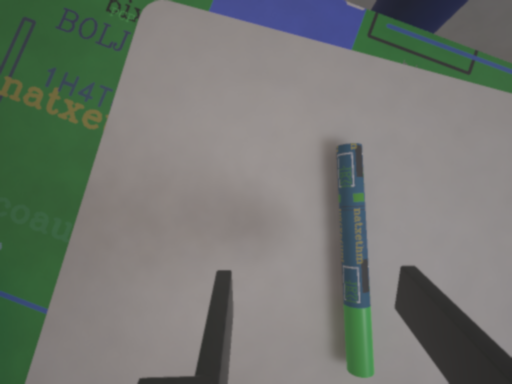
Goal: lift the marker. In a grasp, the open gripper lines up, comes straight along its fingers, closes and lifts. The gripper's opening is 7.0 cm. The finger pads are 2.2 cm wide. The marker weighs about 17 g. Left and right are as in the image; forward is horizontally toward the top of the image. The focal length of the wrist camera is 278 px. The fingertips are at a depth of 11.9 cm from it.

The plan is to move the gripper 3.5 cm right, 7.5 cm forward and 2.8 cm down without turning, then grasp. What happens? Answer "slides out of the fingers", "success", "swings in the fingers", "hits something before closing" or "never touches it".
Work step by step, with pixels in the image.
Open fingertips: (302, 134) and (429, 132)
Their height above the table: 3.6 cm
Way in: clear.
Between the pads: nothing. They close 1.7 cm short of it.
Answer: never touches it

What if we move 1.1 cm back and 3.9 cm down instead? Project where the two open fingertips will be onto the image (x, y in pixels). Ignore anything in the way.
(237, 290) and (360, 287)

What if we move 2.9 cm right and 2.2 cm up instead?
(310, 309) and (508, 304)
